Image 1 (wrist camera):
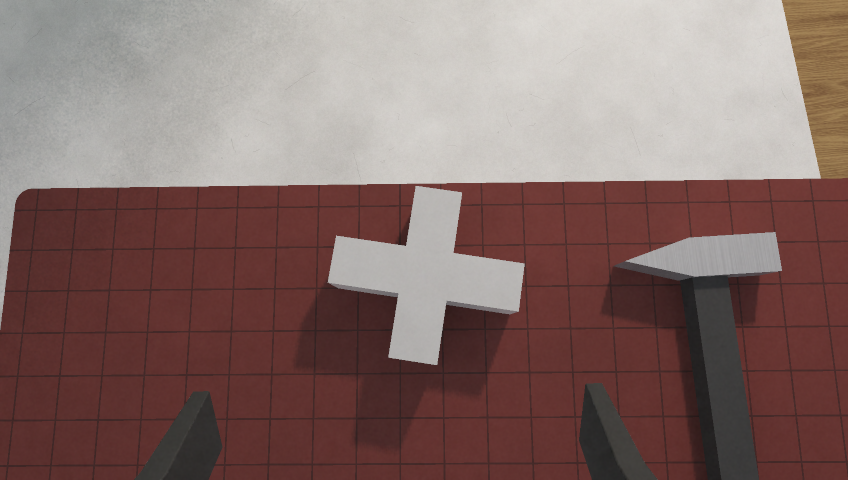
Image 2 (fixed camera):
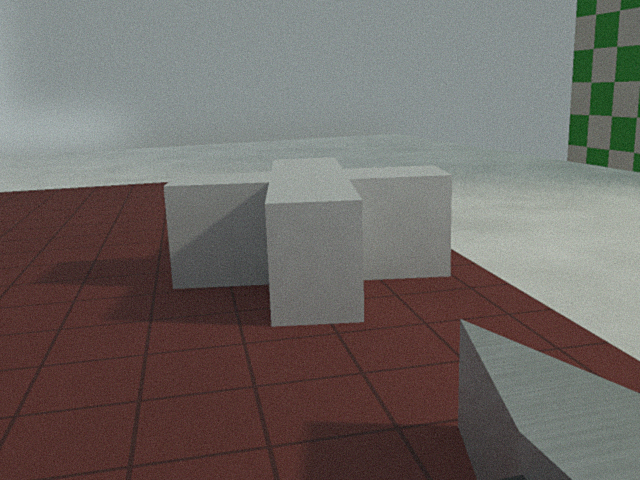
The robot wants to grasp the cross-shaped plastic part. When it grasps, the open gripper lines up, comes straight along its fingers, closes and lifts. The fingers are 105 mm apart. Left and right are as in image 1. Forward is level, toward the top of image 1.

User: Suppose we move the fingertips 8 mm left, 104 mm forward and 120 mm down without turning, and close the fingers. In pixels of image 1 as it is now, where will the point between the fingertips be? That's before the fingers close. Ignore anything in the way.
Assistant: (398, 180)

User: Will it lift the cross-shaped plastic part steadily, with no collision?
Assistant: Yes

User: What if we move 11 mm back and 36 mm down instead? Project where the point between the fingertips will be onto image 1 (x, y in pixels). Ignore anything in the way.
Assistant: (404, 434)

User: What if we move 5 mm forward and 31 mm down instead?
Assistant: (404, 388)
